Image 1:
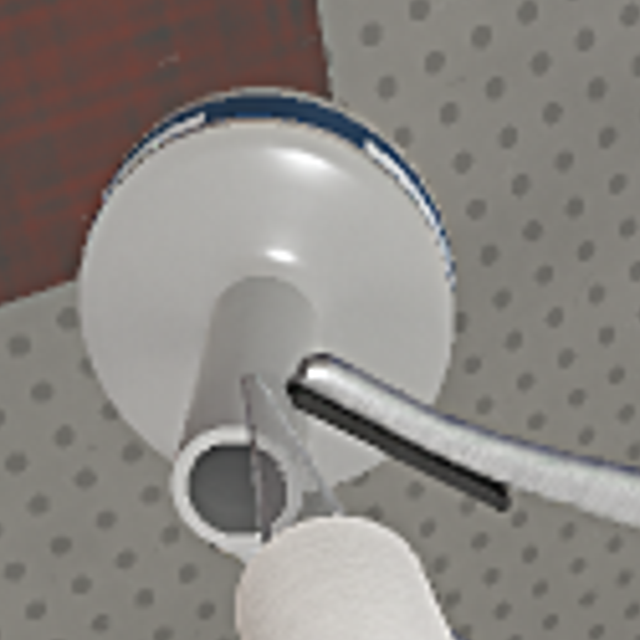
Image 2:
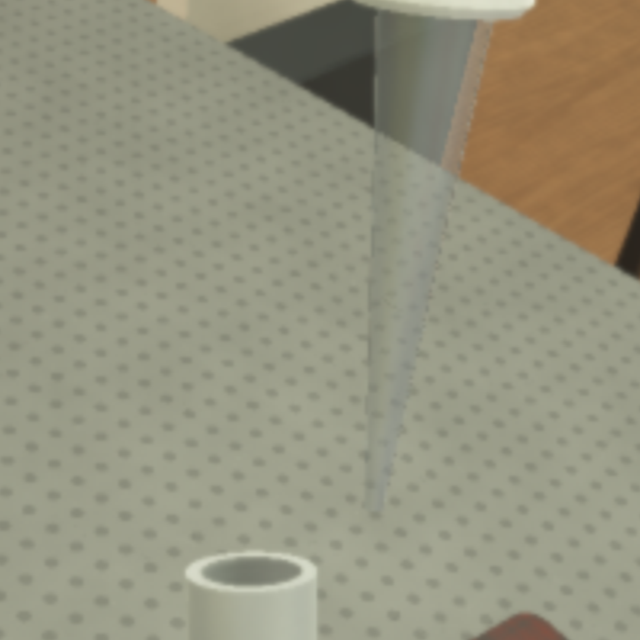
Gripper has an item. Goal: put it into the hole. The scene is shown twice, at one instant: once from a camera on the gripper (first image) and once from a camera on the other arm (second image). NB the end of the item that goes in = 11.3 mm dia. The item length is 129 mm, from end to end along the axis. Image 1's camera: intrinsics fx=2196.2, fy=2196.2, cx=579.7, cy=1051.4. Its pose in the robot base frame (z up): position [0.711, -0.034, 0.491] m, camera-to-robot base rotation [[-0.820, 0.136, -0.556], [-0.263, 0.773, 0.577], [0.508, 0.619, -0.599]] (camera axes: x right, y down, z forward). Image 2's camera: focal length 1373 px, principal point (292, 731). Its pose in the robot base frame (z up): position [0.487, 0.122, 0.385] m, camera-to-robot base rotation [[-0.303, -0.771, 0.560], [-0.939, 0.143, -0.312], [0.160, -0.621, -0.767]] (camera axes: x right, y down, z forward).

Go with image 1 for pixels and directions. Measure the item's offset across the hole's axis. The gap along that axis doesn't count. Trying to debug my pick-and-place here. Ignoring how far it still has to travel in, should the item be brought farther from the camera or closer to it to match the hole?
Farther
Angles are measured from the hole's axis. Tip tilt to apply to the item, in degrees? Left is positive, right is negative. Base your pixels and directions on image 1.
-12°
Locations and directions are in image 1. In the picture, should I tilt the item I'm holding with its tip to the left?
No
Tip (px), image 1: (251, 382)
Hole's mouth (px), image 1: (236, 489)
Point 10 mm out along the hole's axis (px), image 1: (230, 525)
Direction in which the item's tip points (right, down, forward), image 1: [-0.25, -0.62, 0.74]
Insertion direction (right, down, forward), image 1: [-0.05, -0.61, 0.79]
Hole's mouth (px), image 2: (251, 571)
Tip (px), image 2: (373, 507)
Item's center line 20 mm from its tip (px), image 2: (394, 339)
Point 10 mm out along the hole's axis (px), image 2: (249, 484)
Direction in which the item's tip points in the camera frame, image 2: [-0.08, 0.82, 0.57]
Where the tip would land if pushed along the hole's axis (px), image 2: (372, 555)
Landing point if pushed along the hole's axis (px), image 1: (255, 363)
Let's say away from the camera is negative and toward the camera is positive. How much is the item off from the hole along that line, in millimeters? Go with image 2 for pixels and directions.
-6.0 mm
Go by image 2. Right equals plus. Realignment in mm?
-14.1 mm
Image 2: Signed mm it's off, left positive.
-14.1 mm
